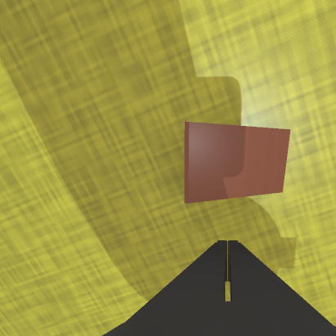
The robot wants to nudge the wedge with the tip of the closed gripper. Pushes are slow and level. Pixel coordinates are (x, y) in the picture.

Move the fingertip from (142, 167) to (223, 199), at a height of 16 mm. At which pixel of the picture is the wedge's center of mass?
(227, 160)

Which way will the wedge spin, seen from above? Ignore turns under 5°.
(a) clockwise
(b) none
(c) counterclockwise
c
